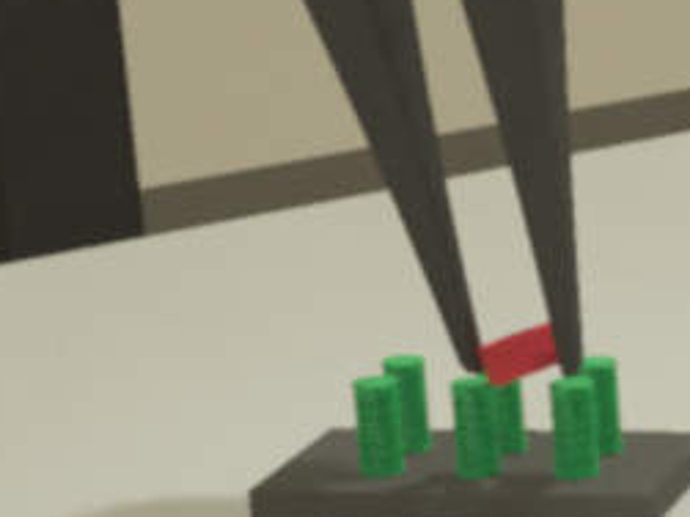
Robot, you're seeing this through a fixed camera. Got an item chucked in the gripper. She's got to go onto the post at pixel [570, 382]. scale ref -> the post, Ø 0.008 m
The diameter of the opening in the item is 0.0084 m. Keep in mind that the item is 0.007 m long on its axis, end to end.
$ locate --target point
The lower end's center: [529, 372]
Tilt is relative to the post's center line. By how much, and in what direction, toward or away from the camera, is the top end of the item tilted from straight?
10° away from the camera

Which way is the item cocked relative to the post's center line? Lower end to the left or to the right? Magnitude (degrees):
right, 16°

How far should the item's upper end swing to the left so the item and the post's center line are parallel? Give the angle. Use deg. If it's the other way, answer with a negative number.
-16
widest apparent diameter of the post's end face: 45 px
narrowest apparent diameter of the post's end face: 11 px
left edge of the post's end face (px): [547, 383]
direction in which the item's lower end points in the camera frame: [0.32, 0.93, 0.18]
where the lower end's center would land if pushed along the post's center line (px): [530, 386]
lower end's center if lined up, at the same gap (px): [569, 368]
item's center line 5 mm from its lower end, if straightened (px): [527, 343]
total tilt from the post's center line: 18°
